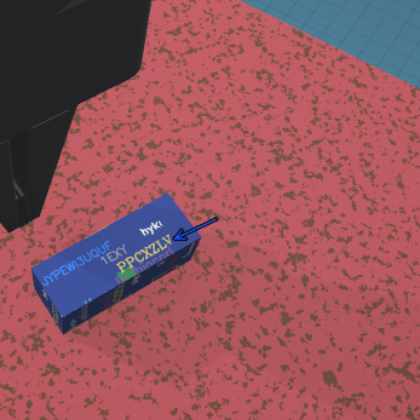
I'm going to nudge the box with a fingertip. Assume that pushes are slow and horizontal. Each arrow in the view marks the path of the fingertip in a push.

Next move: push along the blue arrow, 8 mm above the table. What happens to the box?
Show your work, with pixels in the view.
The push goes from [216, 219] to [175, 238].
In the view, it goes mostly left.
The center of mass is at [115, 263]. Projected to the push's height, it's at [114, 267].
The push's line passes through the center of mass.
Pushing left, through the center of mass, slides it with almost no turn.
Answer: It slides along with almost no turn.
